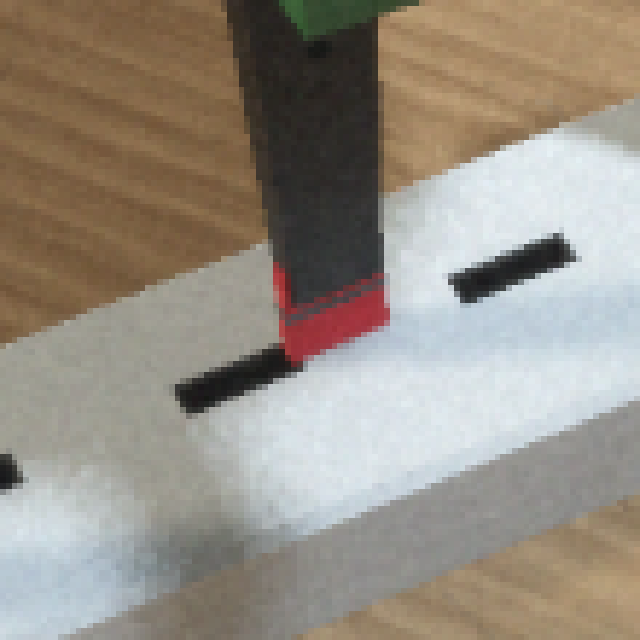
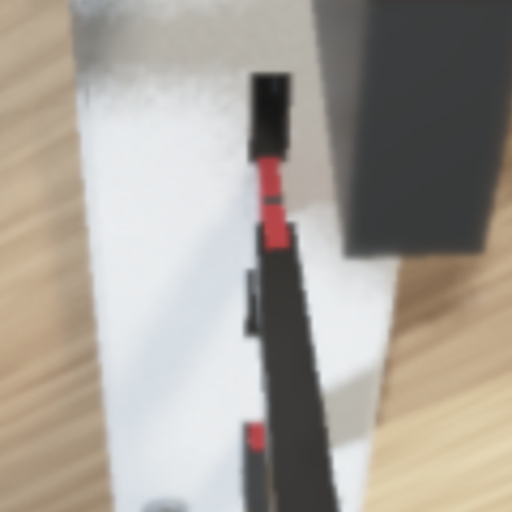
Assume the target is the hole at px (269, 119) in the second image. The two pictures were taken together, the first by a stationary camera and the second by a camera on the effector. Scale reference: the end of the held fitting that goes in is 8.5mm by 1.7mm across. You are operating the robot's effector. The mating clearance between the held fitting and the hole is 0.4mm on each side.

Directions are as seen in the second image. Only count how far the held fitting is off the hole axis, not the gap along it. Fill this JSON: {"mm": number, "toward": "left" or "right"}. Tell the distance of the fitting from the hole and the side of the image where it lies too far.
{"mm": 0.9, "toward": "left"}

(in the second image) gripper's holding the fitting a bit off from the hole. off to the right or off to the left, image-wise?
to the left

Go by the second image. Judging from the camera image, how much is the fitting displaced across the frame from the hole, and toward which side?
0.9 mm toward the left

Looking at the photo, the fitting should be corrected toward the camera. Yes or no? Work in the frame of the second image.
Yes
